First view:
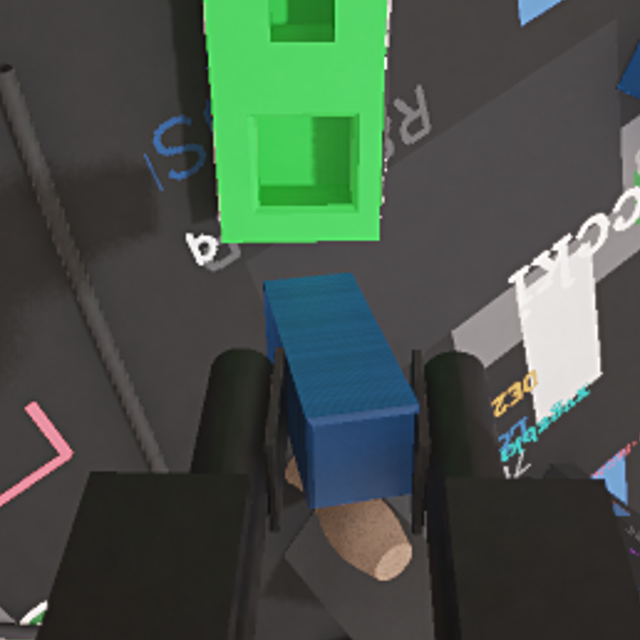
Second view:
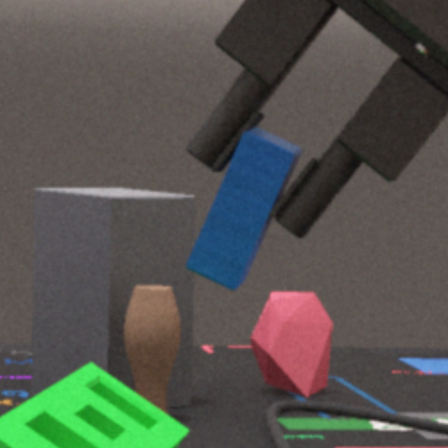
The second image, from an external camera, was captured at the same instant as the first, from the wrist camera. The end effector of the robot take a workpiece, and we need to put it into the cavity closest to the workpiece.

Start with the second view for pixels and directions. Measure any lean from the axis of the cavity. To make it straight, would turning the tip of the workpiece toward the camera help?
Yes
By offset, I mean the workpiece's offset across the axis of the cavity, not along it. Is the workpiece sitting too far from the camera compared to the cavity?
Yes
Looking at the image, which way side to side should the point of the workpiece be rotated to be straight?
Left
